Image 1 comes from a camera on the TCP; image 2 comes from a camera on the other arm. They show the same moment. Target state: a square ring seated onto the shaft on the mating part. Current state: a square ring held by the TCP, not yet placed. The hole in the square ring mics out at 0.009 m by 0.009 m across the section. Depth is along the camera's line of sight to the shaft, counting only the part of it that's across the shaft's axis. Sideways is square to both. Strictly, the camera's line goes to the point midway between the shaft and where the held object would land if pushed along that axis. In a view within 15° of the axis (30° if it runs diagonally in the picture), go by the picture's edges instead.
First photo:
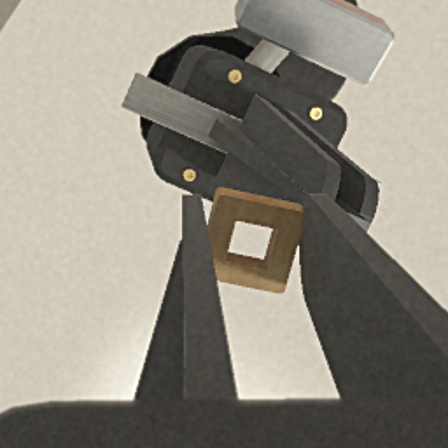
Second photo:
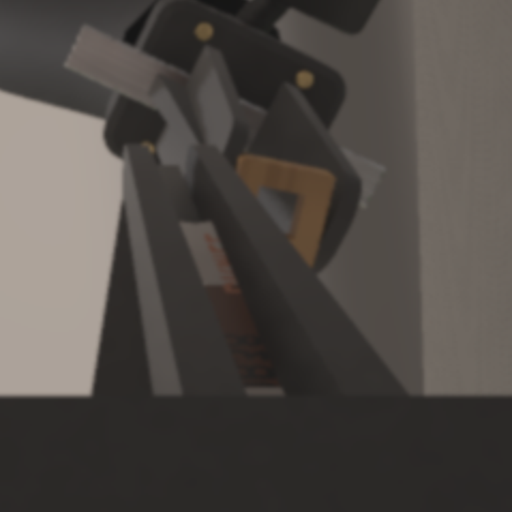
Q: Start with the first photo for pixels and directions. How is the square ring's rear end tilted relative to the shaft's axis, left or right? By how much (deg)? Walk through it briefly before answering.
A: Leading end at (248, 235)
10 mm back along its center line: (254, 252)
If it were straight, that would be at (257, 247)
The difference has a component of 2.9 px left
At about 4.87 px/mm, that's 2.9 / 4.87 = 0.6 mm
Its rear end leans asin(0.6 / 10) = 3° that way, so its leading end points right
Answer: left, 3°

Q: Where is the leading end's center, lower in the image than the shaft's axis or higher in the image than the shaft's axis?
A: higher

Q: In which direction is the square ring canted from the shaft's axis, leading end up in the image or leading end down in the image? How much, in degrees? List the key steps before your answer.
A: Leading end at (248, 235)
10 mm back along its center line: (254, 252)
If it were straight, that would be at (257, 247)
The difference has a component of 4.3 px down in the image
At about 4.74 px/mm, that's 4.3 / 4.74 = 0.9 mm
Its rear end leans asin(0.9 / 10) = 5° that way, so its leading end points up in the image
Answer: up, 5°

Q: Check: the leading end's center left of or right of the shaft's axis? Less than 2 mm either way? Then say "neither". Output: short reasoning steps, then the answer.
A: Leading end at (248, 235), shaft at (351, 230)
Gap along the axis ≈ 9.9 mm
Pushed straight on, it lands at (241, 225)
Its miss has a component of 109.9 px left
Scale that way ≈ 4.35 px/mm
Offset = 109.9 / 4.35 = 25.3 mm
Answer: left

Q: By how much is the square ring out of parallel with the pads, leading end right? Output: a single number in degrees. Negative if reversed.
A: -1

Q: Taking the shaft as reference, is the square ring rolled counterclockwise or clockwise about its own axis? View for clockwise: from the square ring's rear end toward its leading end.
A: counterclockwise

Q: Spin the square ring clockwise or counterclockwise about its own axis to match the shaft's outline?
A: clockwise

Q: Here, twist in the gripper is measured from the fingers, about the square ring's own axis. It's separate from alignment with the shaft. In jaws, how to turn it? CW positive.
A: -13°

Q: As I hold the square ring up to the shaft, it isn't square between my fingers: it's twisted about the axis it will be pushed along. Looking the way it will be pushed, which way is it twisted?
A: Clockwise

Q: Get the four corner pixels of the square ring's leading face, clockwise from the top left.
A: (216, 185), (302, 204), (279, 283), (196, 266)

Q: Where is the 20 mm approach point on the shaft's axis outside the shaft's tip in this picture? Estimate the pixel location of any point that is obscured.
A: (378, 254)

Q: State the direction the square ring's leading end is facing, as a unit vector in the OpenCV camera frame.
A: [-0.02, -0.31, 0.95]

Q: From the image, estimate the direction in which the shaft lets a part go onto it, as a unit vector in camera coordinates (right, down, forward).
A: [-0.08, -0.22, 0.97]

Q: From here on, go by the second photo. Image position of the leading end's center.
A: (277, 212)

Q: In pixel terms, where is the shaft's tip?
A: (159, 183)

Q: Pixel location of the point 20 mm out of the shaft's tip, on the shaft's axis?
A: (151, 156)

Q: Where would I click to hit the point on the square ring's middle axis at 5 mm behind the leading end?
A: (272, 208)

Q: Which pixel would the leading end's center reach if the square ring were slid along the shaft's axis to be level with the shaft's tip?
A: (287, 228)
